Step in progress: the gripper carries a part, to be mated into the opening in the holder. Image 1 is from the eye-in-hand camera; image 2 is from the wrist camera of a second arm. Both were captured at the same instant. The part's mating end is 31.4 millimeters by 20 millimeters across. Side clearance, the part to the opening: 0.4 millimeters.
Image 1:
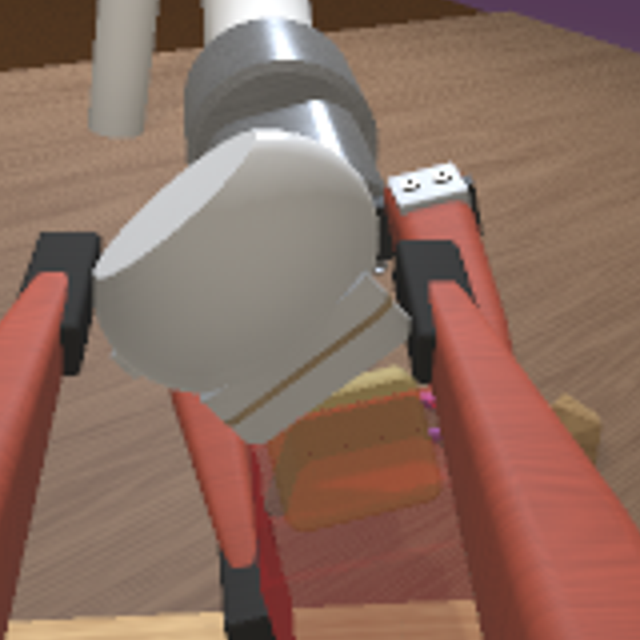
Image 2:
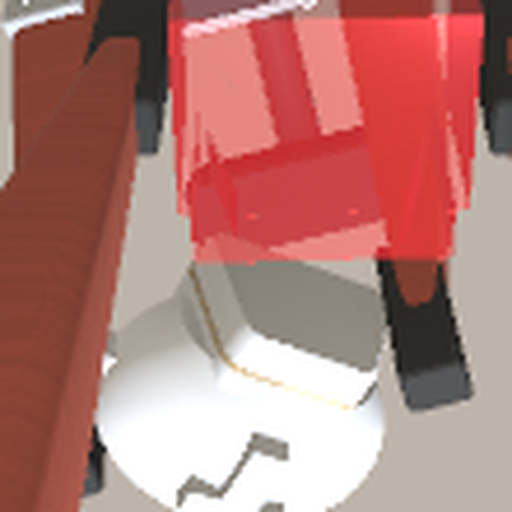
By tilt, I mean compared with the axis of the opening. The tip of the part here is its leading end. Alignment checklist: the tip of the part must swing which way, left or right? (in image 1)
left
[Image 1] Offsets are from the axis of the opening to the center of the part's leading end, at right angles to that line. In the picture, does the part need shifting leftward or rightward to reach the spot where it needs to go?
It needs shifting rightward.
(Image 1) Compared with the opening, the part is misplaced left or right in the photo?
Left
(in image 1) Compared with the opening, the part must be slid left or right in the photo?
Right
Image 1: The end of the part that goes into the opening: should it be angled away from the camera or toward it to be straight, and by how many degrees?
Away from the camera, 4°
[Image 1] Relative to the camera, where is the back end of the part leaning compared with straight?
Away from the camera
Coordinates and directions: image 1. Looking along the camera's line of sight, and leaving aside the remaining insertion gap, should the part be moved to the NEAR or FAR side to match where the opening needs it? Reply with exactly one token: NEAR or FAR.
NEAR
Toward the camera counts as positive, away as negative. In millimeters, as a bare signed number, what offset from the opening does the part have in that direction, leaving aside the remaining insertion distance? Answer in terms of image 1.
-6.7
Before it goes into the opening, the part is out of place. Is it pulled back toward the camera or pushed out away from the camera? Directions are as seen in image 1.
Pushed out
